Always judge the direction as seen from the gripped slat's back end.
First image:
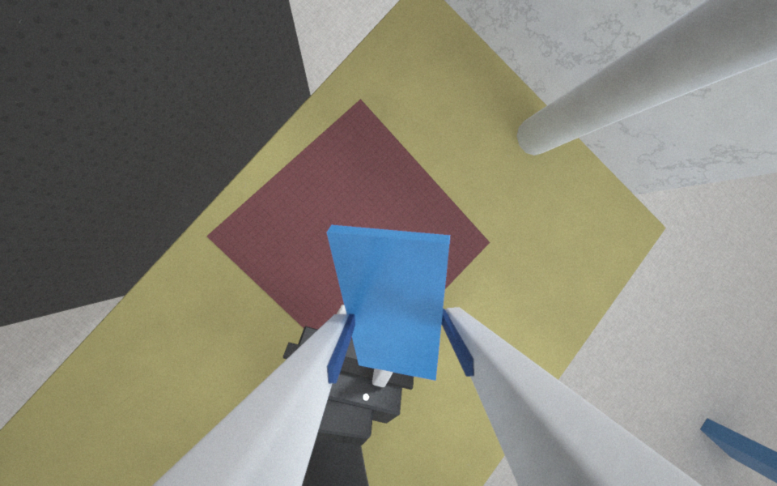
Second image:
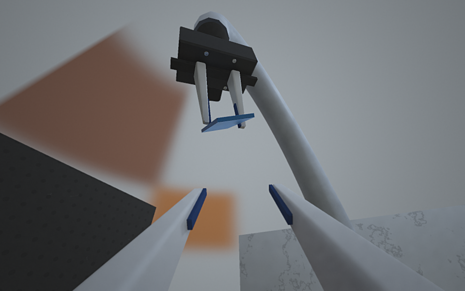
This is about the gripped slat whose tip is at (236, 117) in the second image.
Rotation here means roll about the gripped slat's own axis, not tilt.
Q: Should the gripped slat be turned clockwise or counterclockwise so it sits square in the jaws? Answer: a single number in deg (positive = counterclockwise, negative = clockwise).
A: 15
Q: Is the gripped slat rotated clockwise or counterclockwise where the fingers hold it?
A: Clockwise
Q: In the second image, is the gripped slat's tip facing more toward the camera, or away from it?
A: Toward
